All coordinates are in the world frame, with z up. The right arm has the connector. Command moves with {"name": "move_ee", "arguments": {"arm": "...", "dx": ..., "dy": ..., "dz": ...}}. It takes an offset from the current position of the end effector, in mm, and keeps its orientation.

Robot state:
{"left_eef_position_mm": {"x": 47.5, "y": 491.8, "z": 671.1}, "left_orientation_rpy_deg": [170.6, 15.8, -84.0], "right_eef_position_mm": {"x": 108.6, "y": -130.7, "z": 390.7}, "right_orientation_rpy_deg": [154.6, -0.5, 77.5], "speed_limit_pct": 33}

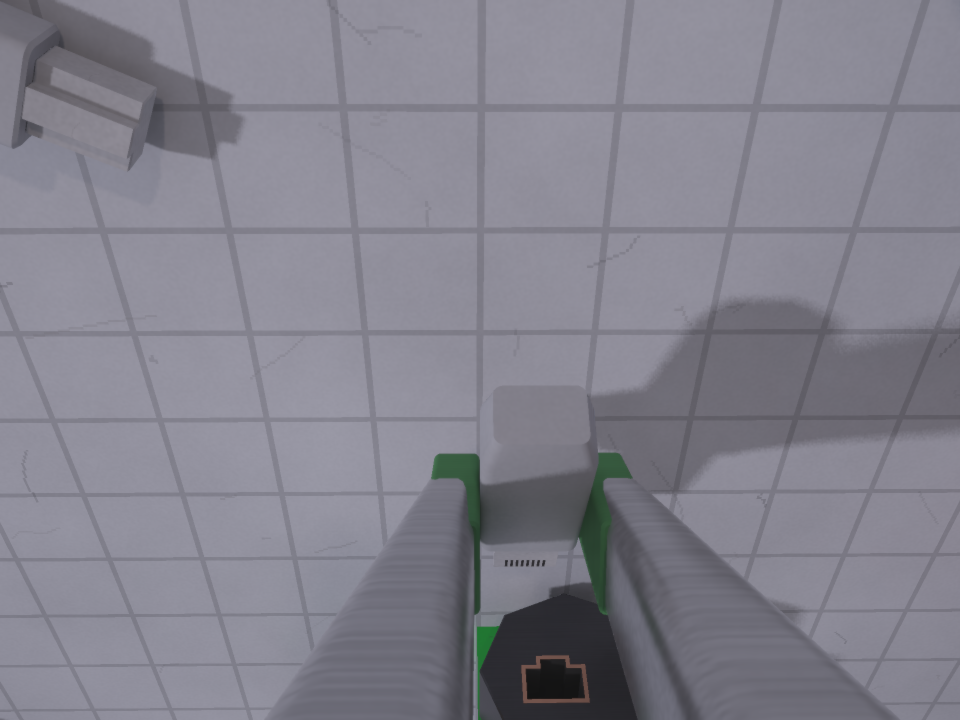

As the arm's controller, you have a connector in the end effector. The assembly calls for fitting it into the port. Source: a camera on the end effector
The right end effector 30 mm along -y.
{"name": "move_ee", "arguments": {"arm": "right", "dx": 0.0, "dy": -30.0, "dz": 0.0}}
